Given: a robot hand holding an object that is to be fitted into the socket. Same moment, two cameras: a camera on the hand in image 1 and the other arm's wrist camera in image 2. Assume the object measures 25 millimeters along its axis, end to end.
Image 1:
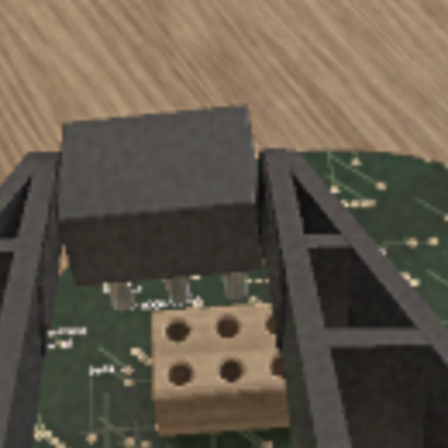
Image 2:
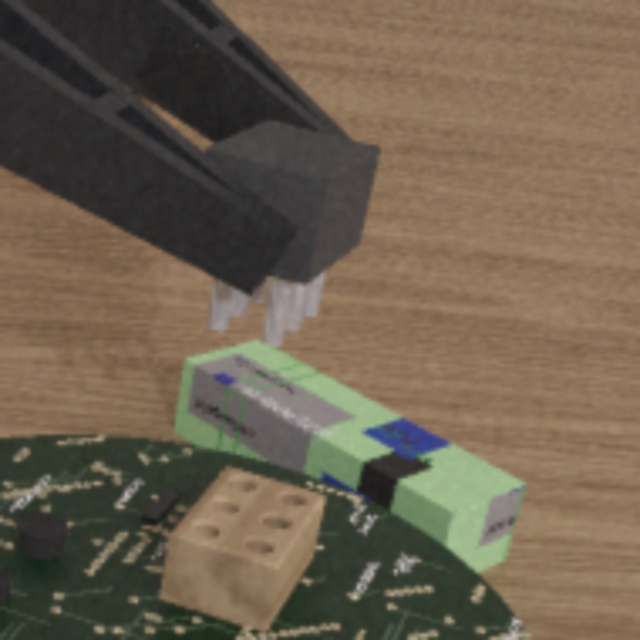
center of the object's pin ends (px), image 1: x=179, y=273
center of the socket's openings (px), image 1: x=228, y=347
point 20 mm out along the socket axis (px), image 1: x=223, y=271
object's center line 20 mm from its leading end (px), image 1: x=159, y=182
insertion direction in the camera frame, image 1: [0.07, 0.70, 0.71]
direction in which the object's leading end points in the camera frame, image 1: [0.13, 0.70, 0.70]
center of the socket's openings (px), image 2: x=250, y=512
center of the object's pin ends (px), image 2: x=262, y=319
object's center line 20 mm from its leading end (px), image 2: x=290, y=180
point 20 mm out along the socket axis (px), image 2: x=273, y=389
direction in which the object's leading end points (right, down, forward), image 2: [-0.15, 0.87, 0.47]
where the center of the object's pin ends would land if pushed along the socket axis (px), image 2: x=233, y=486
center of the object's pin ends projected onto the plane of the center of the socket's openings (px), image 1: x=190, y=377
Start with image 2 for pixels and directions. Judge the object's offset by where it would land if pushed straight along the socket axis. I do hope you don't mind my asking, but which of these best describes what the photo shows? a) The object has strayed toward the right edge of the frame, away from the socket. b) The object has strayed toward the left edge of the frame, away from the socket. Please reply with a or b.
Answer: b
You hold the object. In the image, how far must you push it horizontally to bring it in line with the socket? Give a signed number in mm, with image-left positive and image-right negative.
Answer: -3.2 mm
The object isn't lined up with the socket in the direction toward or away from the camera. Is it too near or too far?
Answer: Too far
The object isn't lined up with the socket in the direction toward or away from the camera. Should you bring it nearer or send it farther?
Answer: Nearer
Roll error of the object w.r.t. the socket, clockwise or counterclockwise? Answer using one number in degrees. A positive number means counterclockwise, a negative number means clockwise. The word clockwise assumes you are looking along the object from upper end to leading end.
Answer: -1.8
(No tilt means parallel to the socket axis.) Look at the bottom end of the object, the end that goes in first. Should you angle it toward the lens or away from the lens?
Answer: away
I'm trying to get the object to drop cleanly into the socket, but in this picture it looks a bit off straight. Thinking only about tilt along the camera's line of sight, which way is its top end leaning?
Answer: Away from the camera
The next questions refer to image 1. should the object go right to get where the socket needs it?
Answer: yes
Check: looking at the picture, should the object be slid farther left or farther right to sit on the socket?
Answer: Farther right
